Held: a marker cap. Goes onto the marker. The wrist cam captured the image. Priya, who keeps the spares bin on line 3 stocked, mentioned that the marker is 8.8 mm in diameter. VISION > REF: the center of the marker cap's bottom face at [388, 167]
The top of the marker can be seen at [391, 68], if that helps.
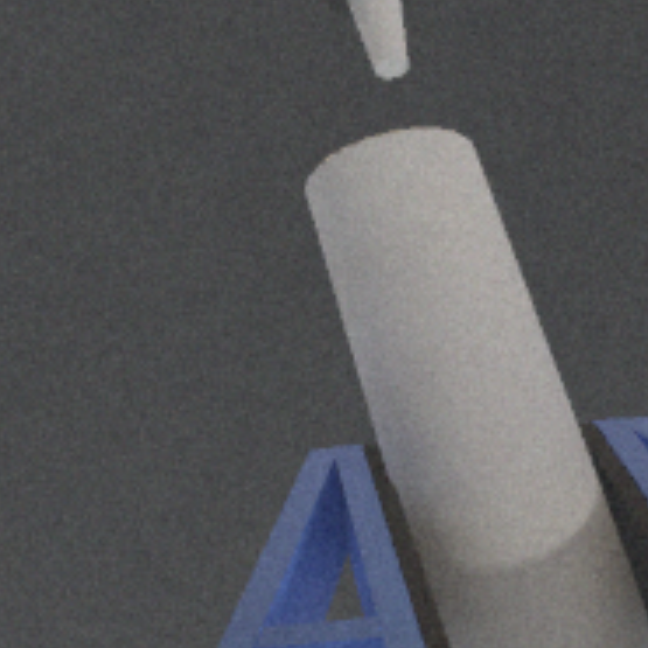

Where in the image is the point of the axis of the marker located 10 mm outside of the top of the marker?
[420, 178]
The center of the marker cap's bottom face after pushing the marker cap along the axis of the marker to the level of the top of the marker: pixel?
[366, 75]
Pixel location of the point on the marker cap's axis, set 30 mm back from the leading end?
[534, 608]
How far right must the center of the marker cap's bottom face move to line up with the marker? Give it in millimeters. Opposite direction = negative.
2.1
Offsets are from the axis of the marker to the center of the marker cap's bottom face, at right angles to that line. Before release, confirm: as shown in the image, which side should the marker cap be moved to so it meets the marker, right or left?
Right
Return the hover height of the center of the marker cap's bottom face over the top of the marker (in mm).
8.4 mm
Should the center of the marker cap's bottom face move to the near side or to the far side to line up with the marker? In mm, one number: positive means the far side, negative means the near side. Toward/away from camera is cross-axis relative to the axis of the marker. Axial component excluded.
-0.3
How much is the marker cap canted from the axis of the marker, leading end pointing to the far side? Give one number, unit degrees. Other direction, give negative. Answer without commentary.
-9
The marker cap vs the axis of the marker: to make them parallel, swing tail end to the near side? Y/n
Yes
